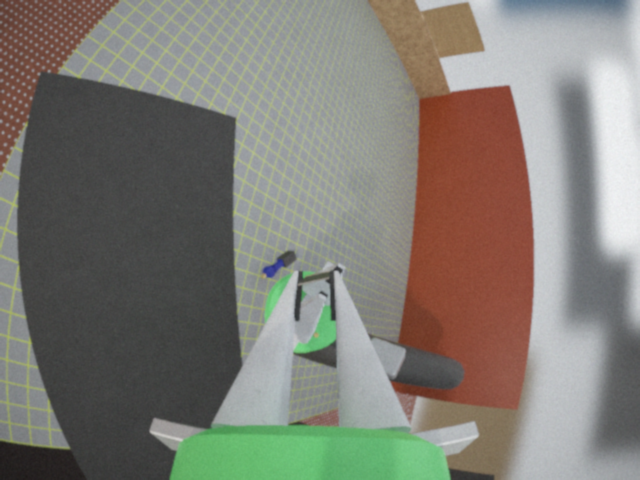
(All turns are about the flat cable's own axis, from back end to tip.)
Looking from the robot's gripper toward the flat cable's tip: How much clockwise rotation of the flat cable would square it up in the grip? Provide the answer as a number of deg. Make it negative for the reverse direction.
+12
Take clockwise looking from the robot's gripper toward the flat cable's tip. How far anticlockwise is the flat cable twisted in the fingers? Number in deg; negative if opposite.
+12
